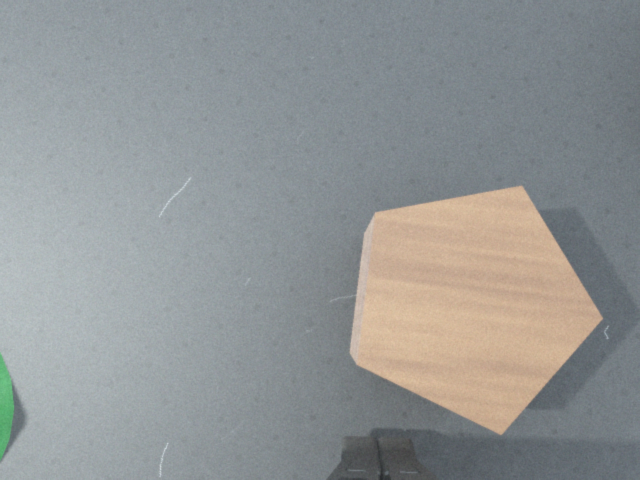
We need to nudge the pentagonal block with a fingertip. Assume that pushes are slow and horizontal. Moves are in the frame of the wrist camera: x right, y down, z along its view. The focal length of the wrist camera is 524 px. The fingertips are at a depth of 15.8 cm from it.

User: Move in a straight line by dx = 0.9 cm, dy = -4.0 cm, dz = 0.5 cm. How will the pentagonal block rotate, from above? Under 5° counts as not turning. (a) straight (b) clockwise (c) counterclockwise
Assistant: b
